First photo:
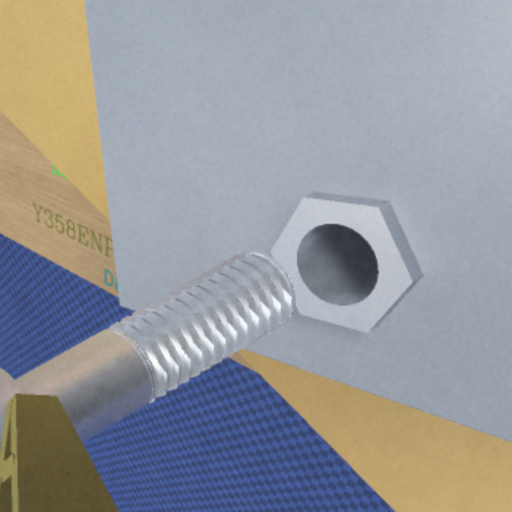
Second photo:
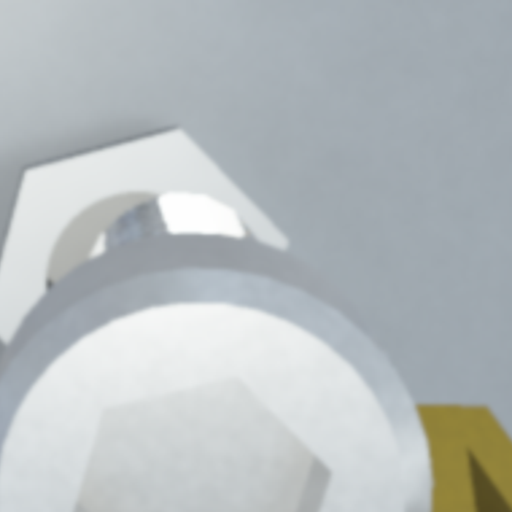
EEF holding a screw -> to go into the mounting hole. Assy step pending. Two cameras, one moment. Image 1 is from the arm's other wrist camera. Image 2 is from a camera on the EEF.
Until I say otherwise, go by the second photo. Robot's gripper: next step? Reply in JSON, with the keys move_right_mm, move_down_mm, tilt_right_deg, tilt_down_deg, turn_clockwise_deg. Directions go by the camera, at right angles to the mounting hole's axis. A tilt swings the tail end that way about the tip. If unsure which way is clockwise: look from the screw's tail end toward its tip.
{"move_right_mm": -1.6, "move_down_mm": 3.0, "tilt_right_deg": 6, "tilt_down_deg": 0, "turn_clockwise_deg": 0}
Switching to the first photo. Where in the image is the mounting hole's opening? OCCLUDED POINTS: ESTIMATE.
(335, 265)
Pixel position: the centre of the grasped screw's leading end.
(263, 287)
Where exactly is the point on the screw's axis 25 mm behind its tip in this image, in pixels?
(157, 348)
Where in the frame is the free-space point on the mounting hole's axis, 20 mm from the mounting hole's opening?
(263, 306)
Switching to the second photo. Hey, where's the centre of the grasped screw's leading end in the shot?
(177, 283)
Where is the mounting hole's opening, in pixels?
(135, 281)
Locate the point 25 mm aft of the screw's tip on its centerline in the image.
(182, 339)
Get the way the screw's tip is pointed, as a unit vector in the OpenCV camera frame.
[0.10, -0.22, 0.97]
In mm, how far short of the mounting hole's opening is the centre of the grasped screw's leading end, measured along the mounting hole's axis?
19.0 mm
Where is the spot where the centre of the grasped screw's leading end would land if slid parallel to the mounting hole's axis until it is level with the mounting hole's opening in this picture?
(153, 249)
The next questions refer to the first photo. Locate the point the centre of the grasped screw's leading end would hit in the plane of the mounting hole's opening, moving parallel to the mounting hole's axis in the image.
(331, 249)
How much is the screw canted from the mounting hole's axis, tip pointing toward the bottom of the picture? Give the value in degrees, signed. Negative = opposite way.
-1
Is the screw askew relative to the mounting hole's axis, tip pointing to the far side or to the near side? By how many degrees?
6° to the near side
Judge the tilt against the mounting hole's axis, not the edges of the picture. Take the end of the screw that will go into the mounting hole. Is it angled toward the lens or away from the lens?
Toward the lens
